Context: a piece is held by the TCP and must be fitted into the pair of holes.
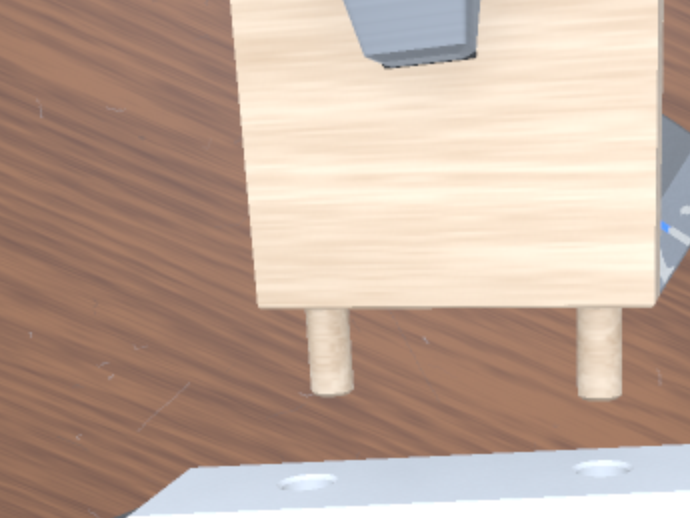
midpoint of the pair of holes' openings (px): (454, 475)
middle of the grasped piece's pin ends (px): (462, 395)
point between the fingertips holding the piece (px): (444, 71)
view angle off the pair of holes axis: 75°
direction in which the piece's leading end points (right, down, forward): [0.03, 0.97, 0.25]
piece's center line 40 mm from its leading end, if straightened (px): (445, 133)
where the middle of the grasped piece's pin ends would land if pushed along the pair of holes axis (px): (465, 452)
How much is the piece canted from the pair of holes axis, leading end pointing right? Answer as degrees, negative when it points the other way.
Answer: -1
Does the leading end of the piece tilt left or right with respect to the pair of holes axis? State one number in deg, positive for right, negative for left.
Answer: -1
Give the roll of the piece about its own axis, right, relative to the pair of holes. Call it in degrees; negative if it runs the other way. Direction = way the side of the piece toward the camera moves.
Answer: -11
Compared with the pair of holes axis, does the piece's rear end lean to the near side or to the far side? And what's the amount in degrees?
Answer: near side, 1°
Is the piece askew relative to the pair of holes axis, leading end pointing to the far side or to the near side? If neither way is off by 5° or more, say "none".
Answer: none
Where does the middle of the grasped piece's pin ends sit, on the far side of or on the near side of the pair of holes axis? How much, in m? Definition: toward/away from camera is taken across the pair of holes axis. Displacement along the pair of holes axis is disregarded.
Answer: far side, 0.013 m
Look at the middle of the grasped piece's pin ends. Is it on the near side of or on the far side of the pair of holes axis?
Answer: far side
